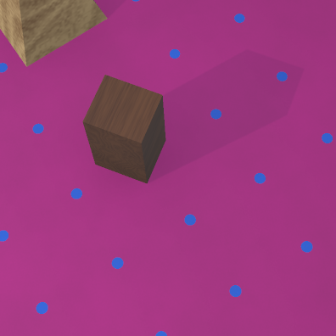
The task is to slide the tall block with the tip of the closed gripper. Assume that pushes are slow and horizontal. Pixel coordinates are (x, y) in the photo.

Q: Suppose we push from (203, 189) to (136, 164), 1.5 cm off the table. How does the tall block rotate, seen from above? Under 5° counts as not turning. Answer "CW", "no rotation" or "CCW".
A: CW
